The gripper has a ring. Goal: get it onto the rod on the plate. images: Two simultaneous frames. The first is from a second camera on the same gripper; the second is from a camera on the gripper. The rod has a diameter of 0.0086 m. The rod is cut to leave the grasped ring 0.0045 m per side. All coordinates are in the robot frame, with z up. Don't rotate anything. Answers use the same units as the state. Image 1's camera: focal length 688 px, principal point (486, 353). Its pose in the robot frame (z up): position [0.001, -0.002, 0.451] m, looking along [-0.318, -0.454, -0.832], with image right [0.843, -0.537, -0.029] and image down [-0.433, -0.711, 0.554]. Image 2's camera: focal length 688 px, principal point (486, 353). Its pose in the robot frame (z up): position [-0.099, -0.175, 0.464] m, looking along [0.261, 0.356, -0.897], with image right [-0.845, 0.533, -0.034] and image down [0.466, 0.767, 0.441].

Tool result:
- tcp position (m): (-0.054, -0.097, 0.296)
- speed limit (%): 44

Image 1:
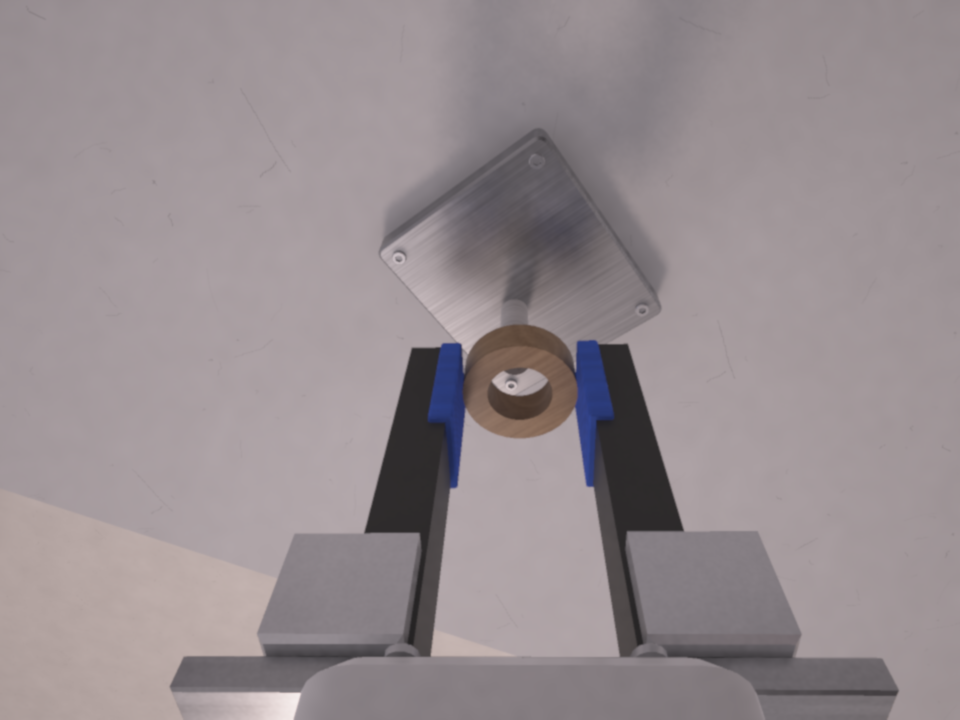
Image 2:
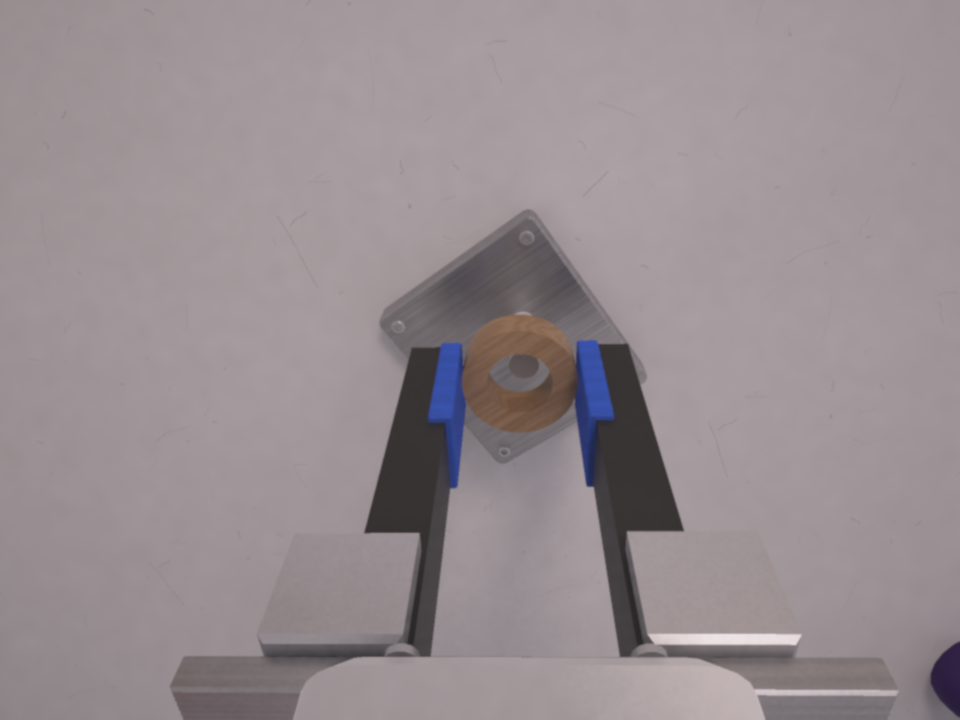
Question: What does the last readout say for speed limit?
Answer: 44%

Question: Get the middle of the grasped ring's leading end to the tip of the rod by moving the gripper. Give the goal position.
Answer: (-0.054, -0.095, 0.294)

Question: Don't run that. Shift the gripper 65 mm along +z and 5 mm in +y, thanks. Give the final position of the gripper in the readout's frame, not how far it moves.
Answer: (-0.054, -0.092, 0.361)
